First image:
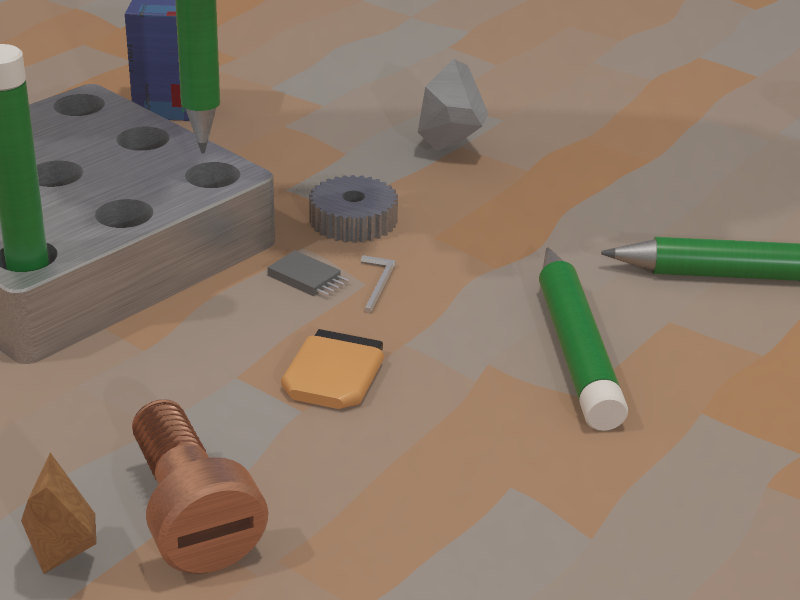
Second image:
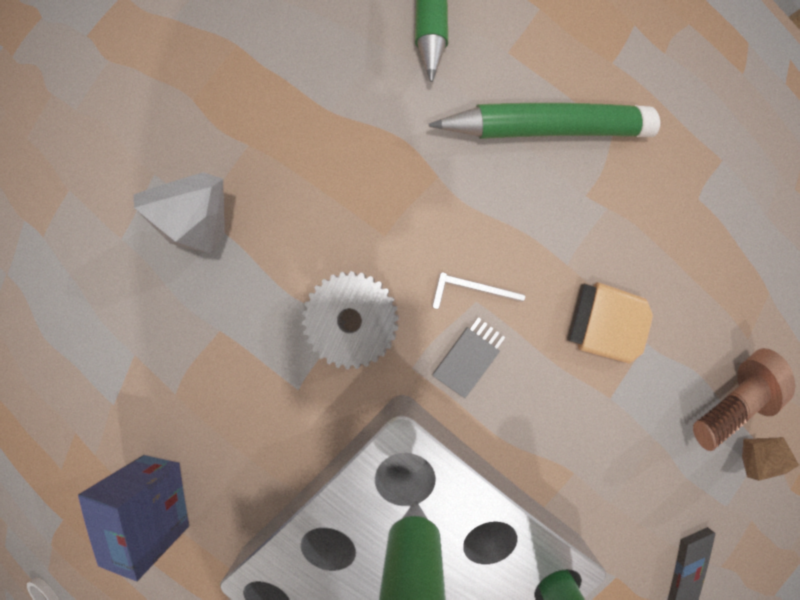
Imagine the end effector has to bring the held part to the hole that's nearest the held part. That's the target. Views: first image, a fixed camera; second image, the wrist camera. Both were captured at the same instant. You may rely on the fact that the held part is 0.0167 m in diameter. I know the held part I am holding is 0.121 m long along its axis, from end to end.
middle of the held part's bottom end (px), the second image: (415, 502)
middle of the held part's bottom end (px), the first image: (203, 152)
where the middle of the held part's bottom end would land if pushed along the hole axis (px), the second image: (414, 487)
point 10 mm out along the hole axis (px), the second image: (405, 491)

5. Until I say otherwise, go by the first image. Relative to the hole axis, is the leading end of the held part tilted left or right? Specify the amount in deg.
0°
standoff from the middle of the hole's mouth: 13 mm
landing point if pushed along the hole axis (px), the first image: (204, 178)
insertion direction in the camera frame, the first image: [-0.03, 0.83, 0.55]
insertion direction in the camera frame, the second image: [0.01, 0.00, 1.00]

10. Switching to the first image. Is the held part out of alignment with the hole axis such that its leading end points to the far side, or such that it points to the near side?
near side
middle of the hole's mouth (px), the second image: (405, 480)
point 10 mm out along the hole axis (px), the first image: (211, 154)
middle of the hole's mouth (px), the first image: (212, 174)
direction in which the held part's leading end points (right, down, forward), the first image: [-0.03, 0.85, 0.52]
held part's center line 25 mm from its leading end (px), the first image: (200, 99)

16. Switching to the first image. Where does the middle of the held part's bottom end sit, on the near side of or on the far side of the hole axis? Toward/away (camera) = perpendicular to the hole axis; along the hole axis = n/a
near side

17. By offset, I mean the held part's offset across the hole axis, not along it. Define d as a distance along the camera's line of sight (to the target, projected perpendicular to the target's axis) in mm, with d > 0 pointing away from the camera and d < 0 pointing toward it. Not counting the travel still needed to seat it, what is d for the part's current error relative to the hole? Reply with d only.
-3
